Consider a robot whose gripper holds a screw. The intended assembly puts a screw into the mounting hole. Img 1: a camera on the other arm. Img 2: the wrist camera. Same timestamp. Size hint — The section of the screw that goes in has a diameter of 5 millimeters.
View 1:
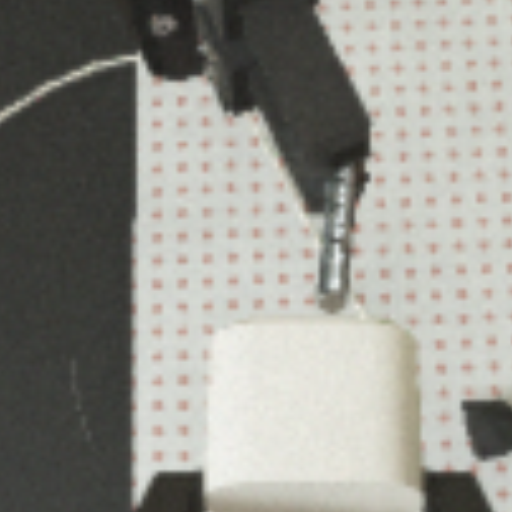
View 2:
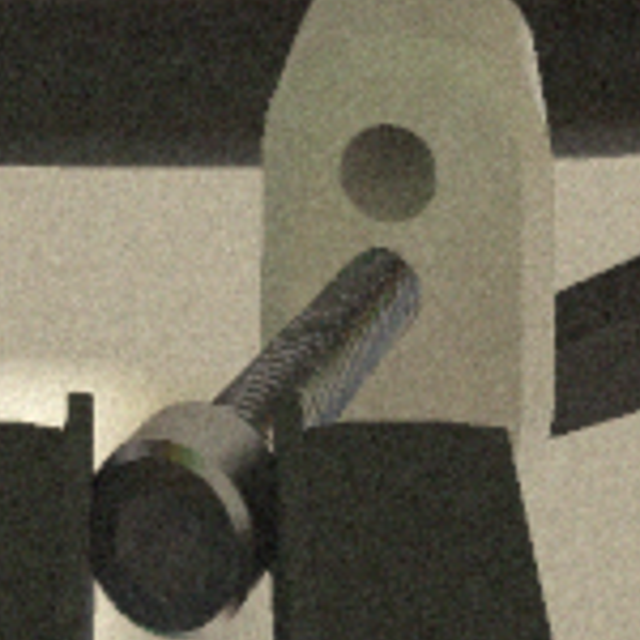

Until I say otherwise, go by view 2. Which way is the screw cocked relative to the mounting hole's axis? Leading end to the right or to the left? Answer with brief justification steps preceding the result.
Leading end at x=384, y=287
30 mm back along its center line: x=208, y=490
If it were straight, that would be at x=353, y=567
The difference has a component of 154.5 px to the left
At about 23.44 px/mm, that's 154.5 / 23.44 = 6.6 mm
Its back end leans asin(6.6 / 30) = 13° that way, so its leading end points to the right
So: right

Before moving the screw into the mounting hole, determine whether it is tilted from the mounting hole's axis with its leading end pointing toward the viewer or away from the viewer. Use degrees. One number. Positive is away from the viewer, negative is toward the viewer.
3

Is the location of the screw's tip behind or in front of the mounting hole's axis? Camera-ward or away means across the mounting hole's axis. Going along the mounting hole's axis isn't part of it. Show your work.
View 2: leading end at x=384, y=287, mounting hole at x=388, y=173
View 1: leading end at x=331, y=304, mounting hole at x=361, y=343
Let g be the gap along the axis, d the offset away from view 2's camera, and s the offset to the right in view 2
s ≈ 0.6 mm
In view 2 it looks 6.5 mm out along the axis: 0.32 g + 0.95 d - 0.01 s = 6.5
In view 1 it looks 6.3 mm out along the axis: 0.89 g - 0.03 d + 0.46 s = 6.3
Solving: g = 6.9 mm, d = 4.5 mm
So: behind

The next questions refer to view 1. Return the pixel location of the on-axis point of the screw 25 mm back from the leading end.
x=341, y=192

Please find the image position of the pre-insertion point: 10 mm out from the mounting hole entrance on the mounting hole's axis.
x=360, y=287

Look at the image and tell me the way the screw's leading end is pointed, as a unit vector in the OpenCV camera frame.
[-0.07, 0.80, -0.59]

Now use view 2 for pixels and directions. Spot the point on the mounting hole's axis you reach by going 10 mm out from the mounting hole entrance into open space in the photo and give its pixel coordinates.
x=381, y=230

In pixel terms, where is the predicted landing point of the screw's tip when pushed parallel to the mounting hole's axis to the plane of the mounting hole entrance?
x=389, y=244

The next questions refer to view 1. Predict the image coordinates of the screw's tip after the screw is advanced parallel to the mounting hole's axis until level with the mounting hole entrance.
x=331, y=343

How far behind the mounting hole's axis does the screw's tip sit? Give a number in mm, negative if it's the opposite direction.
-0.2
